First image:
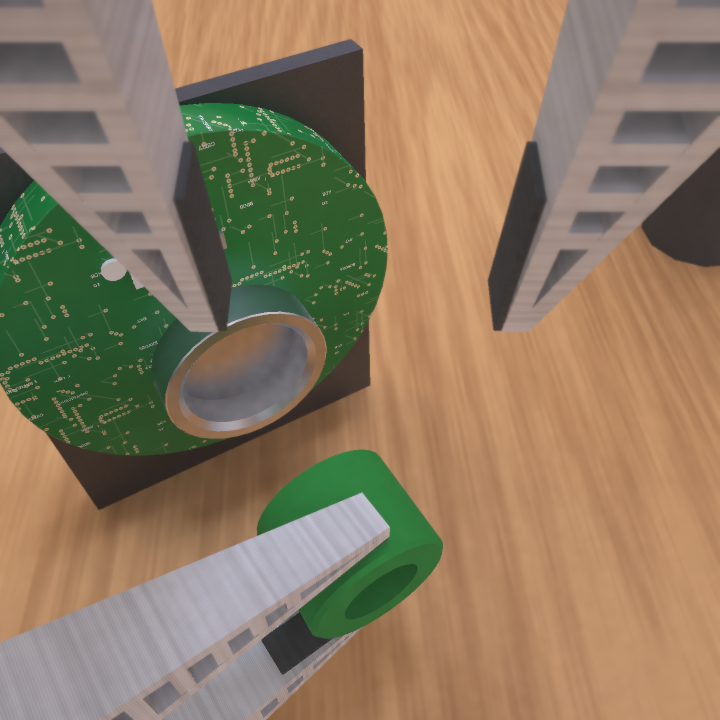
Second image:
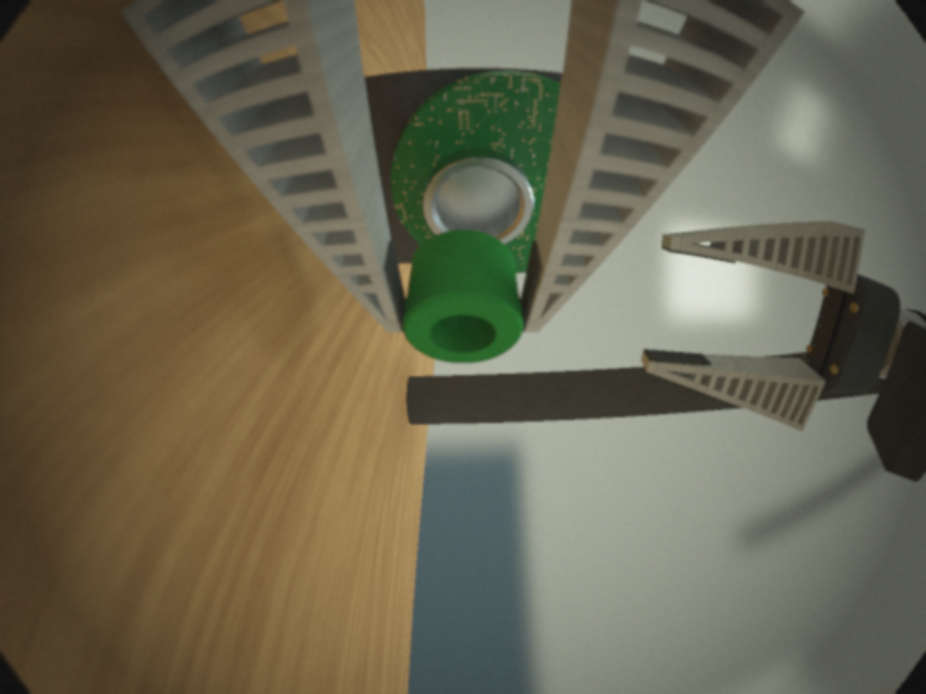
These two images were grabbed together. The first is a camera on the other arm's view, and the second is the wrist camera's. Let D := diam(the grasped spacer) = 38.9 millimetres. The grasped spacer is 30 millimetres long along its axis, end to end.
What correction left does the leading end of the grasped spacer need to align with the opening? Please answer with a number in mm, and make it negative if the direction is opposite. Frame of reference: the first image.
0.4
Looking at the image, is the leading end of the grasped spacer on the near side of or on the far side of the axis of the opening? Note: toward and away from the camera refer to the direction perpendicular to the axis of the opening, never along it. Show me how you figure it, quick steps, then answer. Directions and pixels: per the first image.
The first image: leading end at (322, 499), opening at (250, 380)
The second image: leading end at (462, 270), opening at (478, 208)
Let g be the gap along the axis, d the offset away from the first image's camera, and s the offset to the right in the first image
s ≈ 0.4 mm
In the first image it looks 37.5 mm out along the axis: 0.79 g + 0.62 d = 37.5
In the second image it looks -8.3 mm across the axis (right is positive): -1.0 d + 0.08 s = -8.3
Solving: g = 40.9 mm, d = 8.3 mm
So: far side
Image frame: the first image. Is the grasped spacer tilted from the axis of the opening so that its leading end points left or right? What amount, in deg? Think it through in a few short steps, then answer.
Leading end at (322, 499)
20 mm back along its center line: (361, 560)
If it were straight, that would be at (358, 561)
The difference has a component of 3.3 px right
At about 4.0 px/mm, that's 3.3 / 4.0 = 0.8 mm
Its back end leans asin(0.8 / 20) = 2° that way, so its leading end points left
So: 2 degrees left
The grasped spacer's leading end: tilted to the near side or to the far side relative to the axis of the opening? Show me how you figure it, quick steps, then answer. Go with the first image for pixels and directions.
Leading end at (322, 499)
20 mm back along its center line: (361, 560)
If it were straight, that would be at (358, 561)
The difference has a component of 0.9 px to the far side
At about 1.45 px/mm, that's 0.9 / 1.45 = 0.6 mm
Its back end leans asin(0.6 / 20) = 2° that way, so its leading end points to the near side
So: near side
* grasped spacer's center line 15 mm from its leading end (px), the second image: (462, 300)
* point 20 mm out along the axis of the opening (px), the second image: (481, 232)
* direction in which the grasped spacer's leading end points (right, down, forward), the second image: [0.00, -0.84, 0.54]
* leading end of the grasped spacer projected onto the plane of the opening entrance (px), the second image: (460, 212)
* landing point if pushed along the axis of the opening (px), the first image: (260, 394)
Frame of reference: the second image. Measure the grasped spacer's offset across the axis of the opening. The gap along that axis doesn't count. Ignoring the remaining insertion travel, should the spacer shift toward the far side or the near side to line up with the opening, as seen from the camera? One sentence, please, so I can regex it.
It should shift toward the near side.
